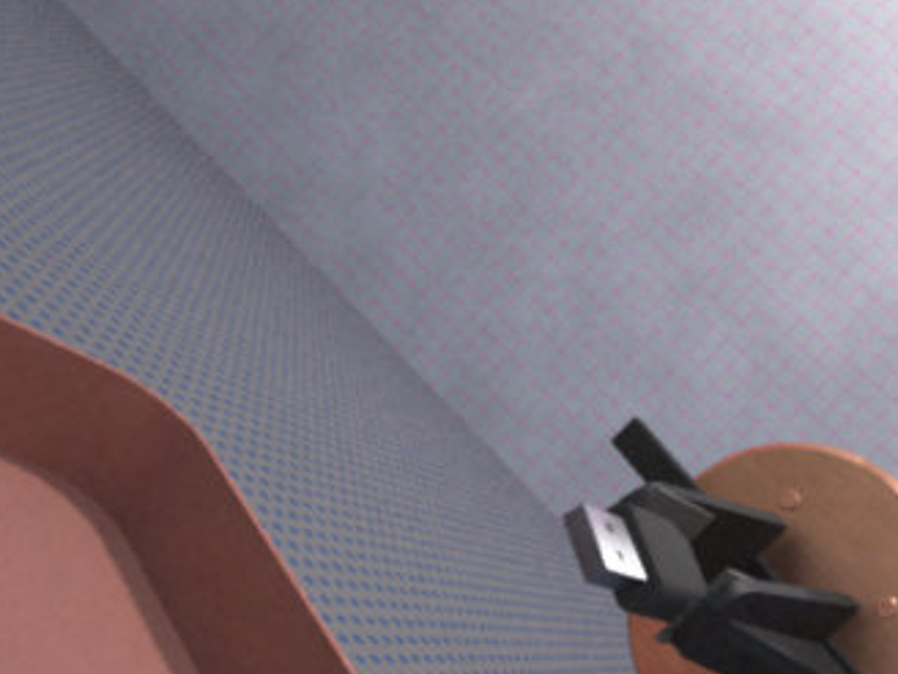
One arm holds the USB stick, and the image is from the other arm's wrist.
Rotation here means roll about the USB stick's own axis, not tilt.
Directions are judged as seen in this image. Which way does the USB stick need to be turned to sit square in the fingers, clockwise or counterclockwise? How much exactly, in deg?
15° counterclockwise
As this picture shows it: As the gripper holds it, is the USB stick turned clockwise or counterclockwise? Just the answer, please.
Clockwise
